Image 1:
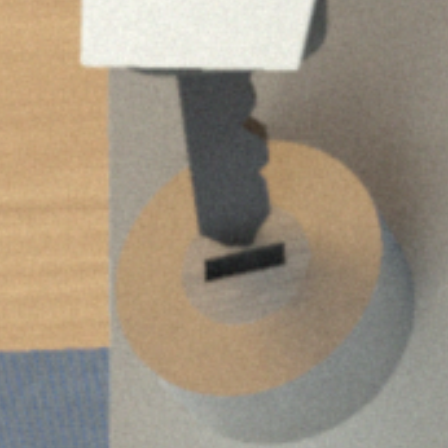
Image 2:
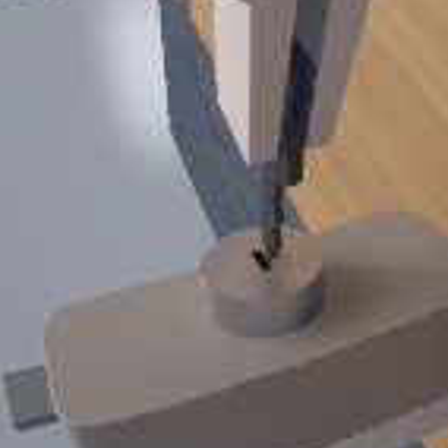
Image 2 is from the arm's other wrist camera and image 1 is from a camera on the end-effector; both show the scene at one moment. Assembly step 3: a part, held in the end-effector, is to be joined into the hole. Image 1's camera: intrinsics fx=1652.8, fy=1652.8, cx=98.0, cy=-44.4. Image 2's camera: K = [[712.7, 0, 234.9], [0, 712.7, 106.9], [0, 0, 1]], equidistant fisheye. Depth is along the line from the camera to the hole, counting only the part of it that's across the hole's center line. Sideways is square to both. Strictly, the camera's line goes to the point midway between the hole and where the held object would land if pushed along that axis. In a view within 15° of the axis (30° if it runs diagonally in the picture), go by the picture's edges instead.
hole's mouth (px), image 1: (244, 262)
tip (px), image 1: (239, 238)
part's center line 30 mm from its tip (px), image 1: (221, 69)
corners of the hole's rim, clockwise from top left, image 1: (203, 259), (284, 241), (286, 265), (204, 283)
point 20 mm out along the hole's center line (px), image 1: (174, 167)
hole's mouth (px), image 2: (261, 260)
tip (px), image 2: (271, 255)
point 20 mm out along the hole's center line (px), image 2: (253, 191)
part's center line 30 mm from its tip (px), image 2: (275, 170)
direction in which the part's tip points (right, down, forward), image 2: [0.01, 0.76, 0.64]
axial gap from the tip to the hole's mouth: 1 mm
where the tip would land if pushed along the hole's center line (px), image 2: (271, 257)
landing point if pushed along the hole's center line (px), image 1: (241, 241)
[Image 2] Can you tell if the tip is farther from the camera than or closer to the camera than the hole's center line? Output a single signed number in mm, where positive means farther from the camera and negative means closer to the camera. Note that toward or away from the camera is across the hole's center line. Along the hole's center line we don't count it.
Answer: 1
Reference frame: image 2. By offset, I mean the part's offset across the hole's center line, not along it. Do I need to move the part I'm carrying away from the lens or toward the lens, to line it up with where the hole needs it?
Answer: I need to move it toward the lens.
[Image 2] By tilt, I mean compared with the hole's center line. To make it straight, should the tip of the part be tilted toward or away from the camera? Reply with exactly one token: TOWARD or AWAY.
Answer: TOWARD
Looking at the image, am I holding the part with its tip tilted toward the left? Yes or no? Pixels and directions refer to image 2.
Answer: Yes
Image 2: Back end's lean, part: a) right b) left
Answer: a
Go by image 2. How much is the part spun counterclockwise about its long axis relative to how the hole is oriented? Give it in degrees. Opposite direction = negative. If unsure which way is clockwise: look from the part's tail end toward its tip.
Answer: 0
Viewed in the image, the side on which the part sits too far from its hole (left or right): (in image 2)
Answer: Right
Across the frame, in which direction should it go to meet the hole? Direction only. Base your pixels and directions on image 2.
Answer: left
